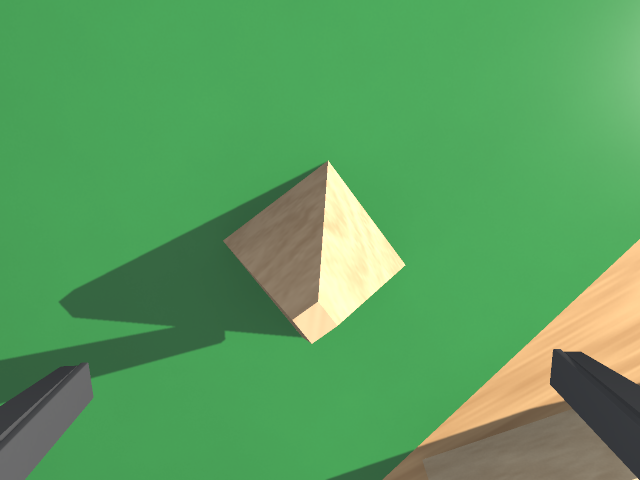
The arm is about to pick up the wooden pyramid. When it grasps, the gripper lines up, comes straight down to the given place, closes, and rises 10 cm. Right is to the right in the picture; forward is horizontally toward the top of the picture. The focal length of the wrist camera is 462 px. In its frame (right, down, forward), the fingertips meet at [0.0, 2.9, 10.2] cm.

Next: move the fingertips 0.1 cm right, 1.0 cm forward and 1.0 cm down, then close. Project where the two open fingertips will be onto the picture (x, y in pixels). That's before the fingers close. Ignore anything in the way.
[112, 320] and [538, 307]

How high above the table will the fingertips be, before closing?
5.5 cm

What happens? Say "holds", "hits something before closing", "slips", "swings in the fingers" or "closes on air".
holds
